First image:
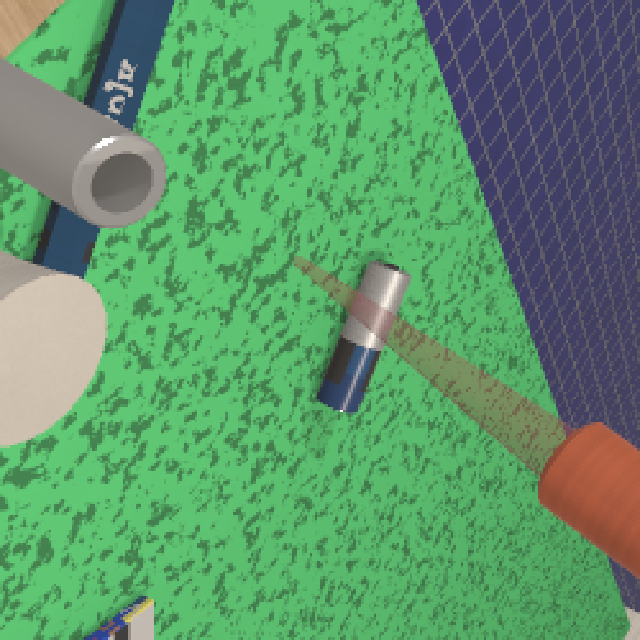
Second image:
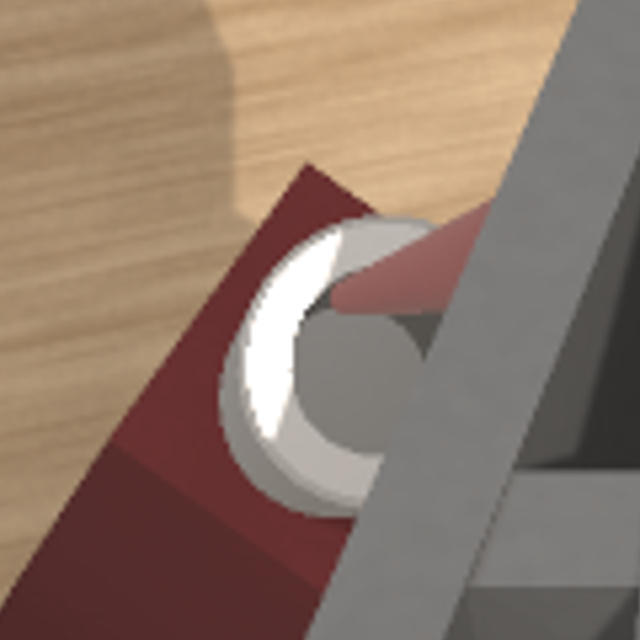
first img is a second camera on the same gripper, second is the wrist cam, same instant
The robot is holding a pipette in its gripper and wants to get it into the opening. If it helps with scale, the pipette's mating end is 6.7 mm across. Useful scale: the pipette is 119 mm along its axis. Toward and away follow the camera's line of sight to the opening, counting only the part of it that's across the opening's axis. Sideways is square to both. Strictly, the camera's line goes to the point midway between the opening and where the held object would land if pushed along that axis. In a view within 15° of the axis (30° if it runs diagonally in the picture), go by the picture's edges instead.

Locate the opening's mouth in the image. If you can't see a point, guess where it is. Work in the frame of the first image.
(122, 183)

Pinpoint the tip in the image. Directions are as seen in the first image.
(297, 260)

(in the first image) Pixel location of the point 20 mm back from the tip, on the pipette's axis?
(423, 353)

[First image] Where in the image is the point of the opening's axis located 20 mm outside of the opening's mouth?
(221, 241)

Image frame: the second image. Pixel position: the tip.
(347, 297)

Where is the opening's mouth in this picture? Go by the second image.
(383, 360)

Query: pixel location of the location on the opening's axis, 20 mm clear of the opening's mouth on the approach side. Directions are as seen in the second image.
(405, 343)

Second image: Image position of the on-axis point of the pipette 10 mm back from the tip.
(421, 277)

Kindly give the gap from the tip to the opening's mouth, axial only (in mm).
34 mm

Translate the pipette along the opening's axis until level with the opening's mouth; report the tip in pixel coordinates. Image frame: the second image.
(316, 332)

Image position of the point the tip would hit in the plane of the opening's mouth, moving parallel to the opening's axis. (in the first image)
(122, 159)

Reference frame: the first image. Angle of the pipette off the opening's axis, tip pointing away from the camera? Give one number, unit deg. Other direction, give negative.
-13

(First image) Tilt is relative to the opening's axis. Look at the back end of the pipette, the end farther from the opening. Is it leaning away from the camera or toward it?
Away

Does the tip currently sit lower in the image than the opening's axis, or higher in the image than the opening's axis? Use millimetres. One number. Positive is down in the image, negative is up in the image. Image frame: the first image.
-3

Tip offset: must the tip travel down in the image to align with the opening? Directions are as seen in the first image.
Yes

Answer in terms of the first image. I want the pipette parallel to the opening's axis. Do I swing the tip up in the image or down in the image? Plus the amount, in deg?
Down, 6°

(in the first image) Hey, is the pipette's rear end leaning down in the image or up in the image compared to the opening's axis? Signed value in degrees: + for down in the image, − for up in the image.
6

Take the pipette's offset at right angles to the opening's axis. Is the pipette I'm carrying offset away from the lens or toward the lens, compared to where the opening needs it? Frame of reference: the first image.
It's offset toward the lens.

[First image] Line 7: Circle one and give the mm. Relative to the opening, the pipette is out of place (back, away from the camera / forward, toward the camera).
Forward, toward the camera, 2 mm

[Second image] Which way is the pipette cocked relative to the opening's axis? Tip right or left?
Left

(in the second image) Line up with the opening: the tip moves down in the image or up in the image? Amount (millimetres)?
Down, 1 mm

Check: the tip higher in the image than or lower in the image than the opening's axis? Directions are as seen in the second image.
Higher
